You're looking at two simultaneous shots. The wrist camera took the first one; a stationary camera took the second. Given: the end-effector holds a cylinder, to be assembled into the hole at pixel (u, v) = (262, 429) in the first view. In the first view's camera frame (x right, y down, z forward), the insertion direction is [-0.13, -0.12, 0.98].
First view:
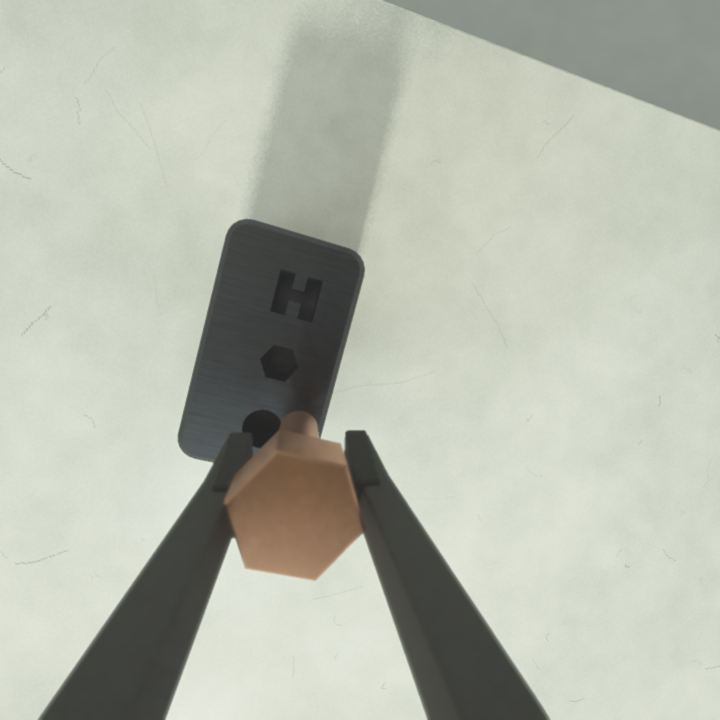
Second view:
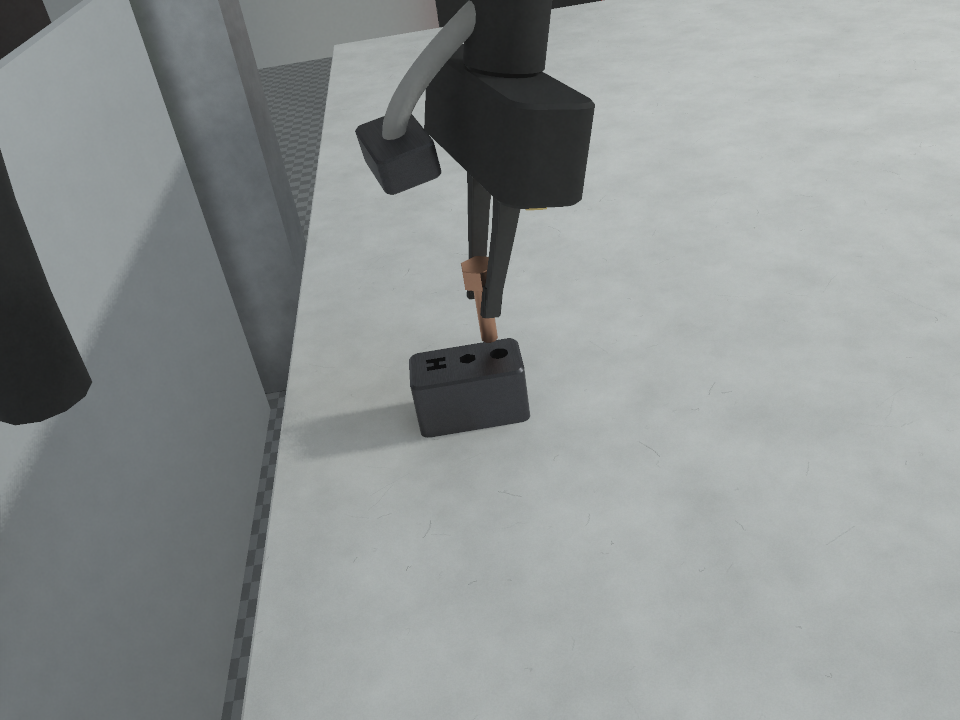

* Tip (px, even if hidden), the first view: (298, 428)
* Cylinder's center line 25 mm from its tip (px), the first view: (298, 454)
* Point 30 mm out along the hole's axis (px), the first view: (251, 460)
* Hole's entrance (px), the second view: (498, 353)
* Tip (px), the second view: (489, 338)
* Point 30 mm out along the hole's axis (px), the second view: (493, 317)
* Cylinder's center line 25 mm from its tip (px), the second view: (485, 308)
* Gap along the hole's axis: 6 mm
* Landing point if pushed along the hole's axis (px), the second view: (490, 346)
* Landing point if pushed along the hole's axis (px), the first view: (298, 423)

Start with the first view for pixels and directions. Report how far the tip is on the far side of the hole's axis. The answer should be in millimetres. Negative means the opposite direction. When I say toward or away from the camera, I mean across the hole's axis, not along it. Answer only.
-4

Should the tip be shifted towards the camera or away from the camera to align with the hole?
Away

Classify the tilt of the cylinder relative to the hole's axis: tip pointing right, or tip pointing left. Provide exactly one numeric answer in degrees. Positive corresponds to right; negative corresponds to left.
0

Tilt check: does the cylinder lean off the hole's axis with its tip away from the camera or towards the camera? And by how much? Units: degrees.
0°

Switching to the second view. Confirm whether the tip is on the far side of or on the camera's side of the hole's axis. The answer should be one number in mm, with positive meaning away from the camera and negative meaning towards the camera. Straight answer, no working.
11

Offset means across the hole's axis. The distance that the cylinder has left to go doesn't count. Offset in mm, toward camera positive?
-11 mm

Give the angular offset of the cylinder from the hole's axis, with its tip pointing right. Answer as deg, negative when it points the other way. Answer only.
0
